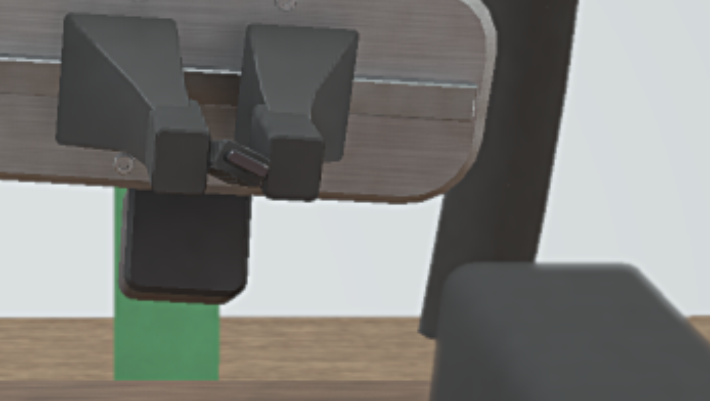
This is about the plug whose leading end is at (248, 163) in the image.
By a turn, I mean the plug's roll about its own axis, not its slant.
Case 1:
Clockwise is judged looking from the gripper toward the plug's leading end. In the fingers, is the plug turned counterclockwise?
yes
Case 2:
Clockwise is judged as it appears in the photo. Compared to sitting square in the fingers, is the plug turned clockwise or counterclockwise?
clockwise
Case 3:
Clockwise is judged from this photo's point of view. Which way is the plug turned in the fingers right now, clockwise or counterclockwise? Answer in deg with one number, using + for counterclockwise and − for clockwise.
-23
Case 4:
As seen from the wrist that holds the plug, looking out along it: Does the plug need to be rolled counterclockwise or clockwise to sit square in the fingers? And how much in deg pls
clockwise, 23 deg
